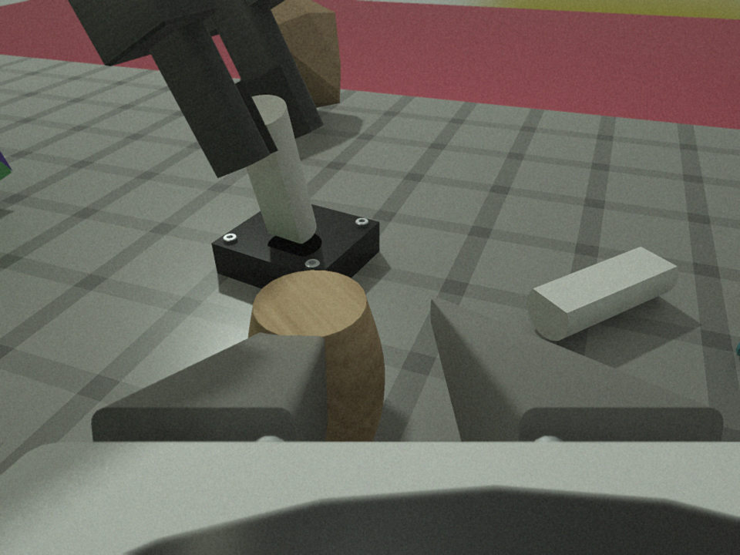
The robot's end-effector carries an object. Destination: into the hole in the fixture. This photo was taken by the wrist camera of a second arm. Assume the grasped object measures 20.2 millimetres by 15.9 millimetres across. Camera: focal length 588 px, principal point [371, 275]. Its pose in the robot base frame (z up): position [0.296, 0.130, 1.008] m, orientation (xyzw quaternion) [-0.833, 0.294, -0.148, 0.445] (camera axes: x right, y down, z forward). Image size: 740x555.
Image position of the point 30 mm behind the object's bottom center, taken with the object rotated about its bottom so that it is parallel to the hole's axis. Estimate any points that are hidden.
[285, 161]

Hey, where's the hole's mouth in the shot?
[294, 243]

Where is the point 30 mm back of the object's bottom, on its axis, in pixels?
[275, 171]

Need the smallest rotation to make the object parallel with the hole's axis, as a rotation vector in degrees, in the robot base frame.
[-7, 13, 0]

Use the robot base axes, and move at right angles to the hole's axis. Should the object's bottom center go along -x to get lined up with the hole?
Yes

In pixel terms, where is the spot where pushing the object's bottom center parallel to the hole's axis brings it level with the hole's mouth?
[293, 237]

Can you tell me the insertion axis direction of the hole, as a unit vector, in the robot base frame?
[0.00, 0.00, -1.00]

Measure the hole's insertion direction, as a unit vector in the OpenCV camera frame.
[0.02, 0.83, 0.56]

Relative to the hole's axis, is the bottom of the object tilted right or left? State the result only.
Right

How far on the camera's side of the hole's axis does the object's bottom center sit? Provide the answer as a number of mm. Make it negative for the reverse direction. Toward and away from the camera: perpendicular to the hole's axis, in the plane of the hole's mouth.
-5.6

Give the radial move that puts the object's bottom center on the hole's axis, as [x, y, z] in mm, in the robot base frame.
[-2.4, -5.0, 0.0]

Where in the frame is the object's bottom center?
[292, 229]

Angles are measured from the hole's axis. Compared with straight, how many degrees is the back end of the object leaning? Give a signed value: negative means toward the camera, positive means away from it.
-13°

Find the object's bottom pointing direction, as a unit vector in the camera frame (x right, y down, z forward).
[0.11, 0.66, 0.74]

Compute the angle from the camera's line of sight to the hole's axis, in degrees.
59°

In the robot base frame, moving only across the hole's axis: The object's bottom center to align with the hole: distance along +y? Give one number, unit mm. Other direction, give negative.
-5.0
